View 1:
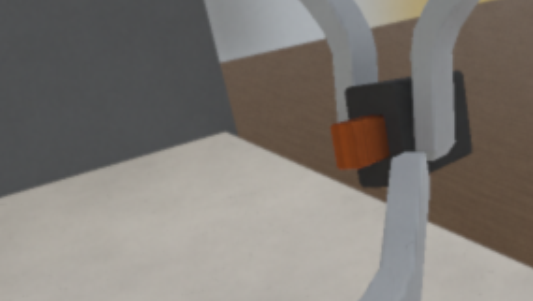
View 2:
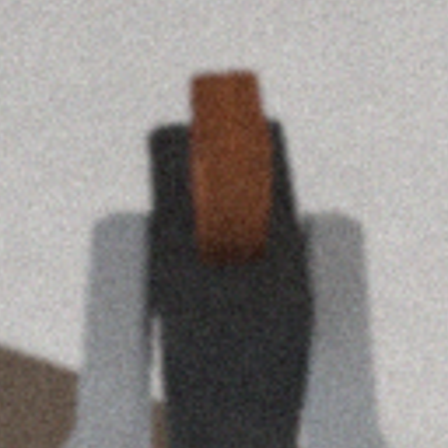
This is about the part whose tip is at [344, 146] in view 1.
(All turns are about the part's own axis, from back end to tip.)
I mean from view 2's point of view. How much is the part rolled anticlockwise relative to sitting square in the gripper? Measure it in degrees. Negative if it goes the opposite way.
6

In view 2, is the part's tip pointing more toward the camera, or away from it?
Toward

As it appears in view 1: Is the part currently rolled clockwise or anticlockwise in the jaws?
Anticlockwise
